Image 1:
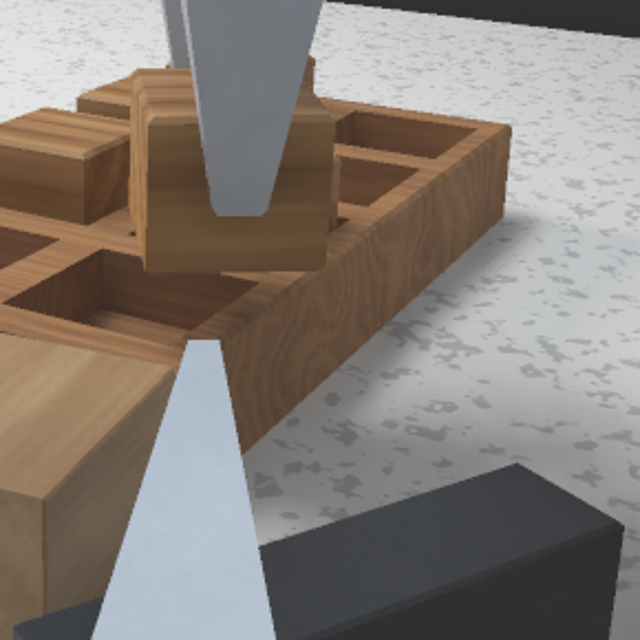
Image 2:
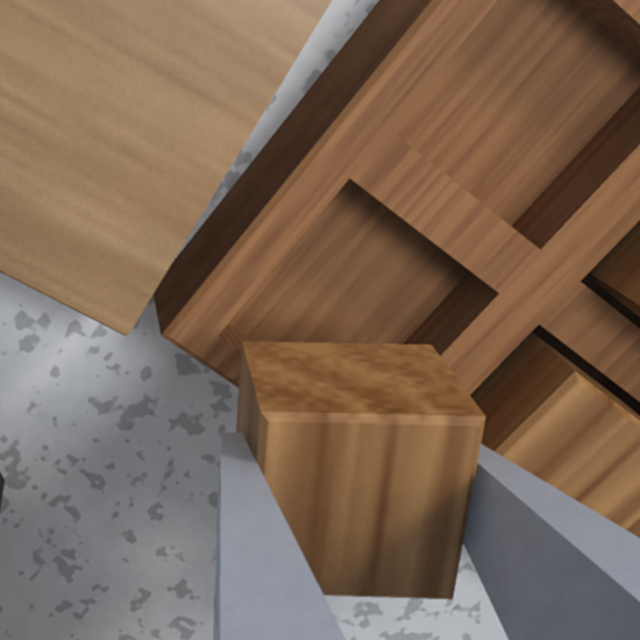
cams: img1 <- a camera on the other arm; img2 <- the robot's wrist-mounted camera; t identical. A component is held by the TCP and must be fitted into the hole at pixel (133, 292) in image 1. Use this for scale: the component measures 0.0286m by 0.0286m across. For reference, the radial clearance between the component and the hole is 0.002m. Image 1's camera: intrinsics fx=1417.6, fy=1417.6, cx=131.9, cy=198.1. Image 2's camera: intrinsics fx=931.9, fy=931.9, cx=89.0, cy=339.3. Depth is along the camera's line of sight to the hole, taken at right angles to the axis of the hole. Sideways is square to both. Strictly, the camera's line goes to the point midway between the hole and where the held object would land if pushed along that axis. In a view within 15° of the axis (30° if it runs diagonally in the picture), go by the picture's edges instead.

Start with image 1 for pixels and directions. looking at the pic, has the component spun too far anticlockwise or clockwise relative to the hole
anticlockwise
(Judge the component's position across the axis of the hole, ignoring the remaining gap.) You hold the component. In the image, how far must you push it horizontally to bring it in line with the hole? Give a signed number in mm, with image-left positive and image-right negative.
+15 mm
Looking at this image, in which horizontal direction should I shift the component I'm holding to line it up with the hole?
To the left.
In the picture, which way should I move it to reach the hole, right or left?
left
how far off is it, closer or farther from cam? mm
closer, 5 mm
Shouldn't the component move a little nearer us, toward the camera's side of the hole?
No
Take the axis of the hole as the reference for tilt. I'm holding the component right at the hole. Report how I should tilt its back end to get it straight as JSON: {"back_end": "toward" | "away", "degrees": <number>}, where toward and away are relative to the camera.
{"back_end": "away", "degrees": 3}
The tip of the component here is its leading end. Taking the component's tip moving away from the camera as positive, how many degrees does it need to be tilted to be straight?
-3°
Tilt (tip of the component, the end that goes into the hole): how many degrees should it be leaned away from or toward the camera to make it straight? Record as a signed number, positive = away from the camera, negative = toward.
-3°
